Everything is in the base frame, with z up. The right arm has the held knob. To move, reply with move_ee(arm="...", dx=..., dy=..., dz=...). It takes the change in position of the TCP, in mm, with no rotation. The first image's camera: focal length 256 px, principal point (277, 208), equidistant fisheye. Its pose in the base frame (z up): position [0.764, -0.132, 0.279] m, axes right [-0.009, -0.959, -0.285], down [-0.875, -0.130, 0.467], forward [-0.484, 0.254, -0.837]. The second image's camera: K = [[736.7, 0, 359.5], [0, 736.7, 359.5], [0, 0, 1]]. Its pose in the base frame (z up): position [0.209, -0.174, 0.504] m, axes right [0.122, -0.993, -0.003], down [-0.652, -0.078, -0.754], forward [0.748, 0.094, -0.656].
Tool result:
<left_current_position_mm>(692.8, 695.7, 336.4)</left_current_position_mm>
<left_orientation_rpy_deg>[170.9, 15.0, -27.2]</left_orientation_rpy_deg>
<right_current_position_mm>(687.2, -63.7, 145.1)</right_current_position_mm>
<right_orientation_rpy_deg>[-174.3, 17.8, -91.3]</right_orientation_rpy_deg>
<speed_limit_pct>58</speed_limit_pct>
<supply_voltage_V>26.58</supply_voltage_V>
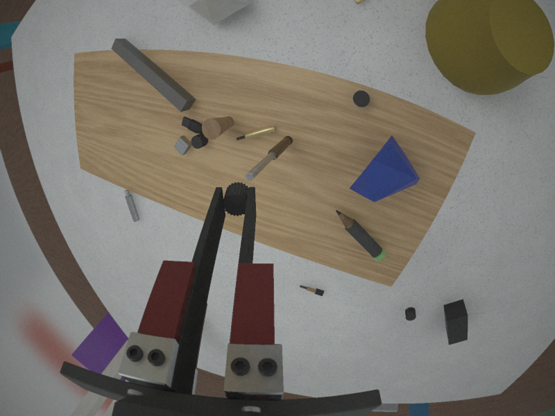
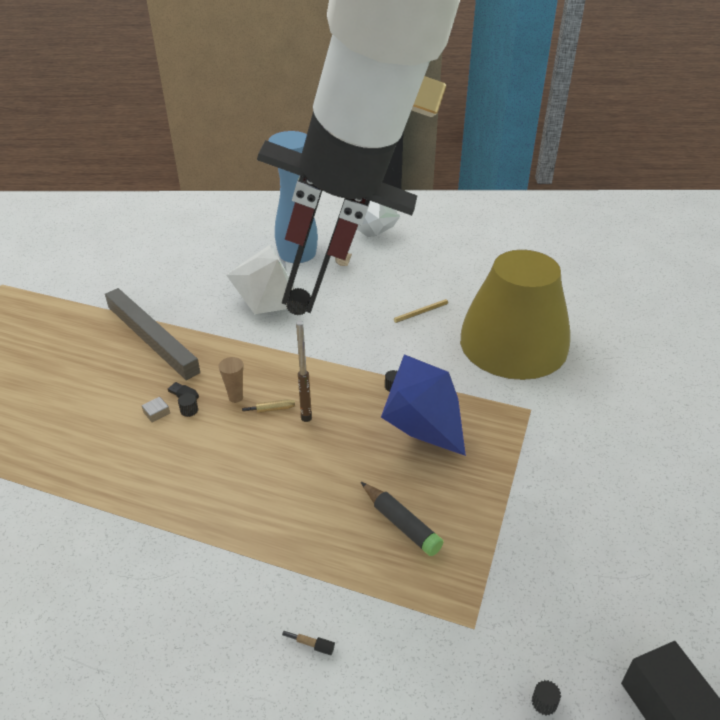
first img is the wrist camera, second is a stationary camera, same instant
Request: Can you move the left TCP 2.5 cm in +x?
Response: move_ee(arm="left", dx=25.0, dy=0.0, dz=0.0)
